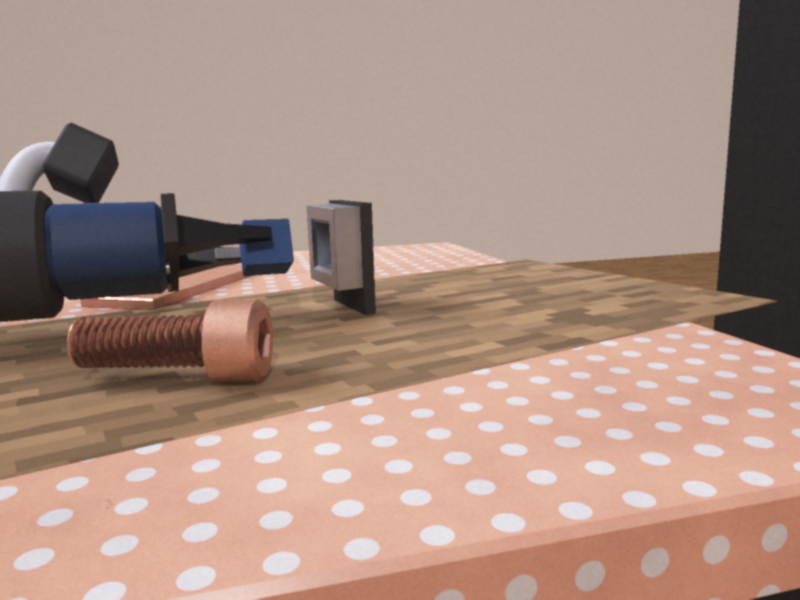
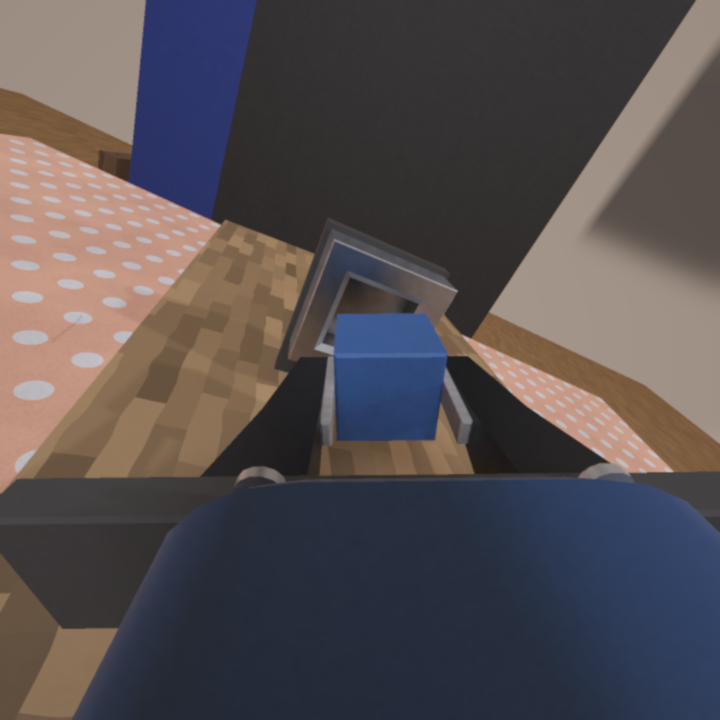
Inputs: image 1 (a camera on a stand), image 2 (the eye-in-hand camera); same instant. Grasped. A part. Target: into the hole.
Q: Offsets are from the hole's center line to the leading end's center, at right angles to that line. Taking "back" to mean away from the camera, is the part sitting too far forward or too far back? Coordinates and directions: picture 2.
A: too far forward
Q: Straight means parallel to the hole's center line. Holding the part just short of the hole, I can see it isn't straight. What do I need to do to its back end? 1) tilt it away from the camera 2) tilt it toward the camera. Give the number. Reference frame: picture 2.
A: 1
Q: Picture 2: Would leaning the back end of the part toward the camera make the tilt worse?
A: Yes
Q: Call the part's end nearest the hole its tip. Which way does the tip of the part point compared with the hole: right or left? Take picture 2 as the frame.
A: Right
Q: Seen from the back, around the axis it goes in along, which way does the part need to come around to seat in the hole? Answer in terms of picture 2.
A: Clockwise
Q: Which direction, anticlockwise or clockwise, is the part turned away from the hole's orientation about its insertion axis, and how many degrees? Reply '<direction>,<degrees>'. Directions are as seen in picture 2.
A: anticlockwise,23
